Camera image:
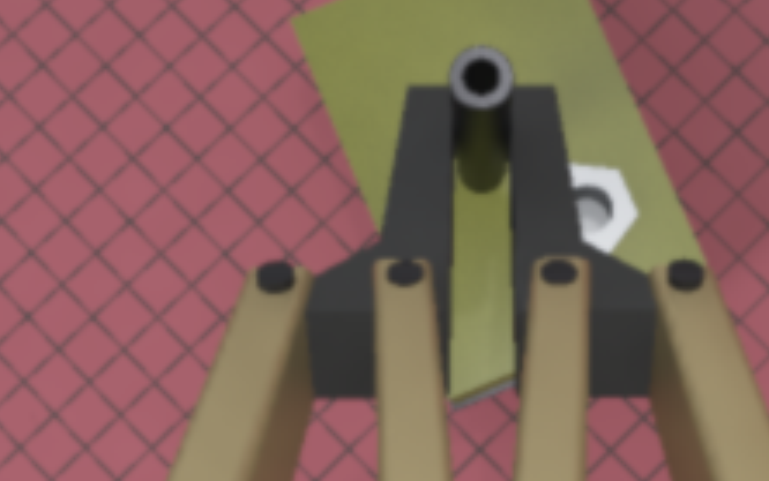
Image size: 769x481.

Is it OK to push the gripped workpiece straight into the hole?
Not yet. Tilt the gripped workpiece's rear end 2° left, pivoting on its leading end. Shift the gripped workpiece 18 mm right and 5 mm down in the image. Then guide it straight in.
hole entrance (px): (588, 208)
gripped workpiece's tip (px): (481, 170)
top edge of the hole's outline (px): (588, 184)
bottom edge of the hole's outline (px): (588, 233)
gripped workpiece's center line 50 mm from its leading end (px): (481, 102)
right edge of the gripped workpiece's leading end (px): (505, 170)
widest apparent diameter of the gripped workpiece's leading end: 48 px
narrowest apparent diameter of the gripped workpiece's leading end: 47 px
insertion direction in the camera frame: [-0.01, 0.14, 0.99]
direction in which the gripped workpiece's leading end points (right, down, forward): [-0.05, 0.13, 0.99]

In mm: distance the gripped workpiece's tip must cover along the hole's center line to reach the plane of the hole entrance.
Unclear when looking along the axis: roughly 2 to 27 mm. A look from the side would settle it.
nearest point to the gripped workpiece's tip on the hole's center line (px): (590, 202)
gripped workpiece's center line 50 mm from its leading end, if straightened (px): (467, 95)
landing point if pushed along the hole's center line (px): (483, 177)
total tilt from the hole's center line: 2°
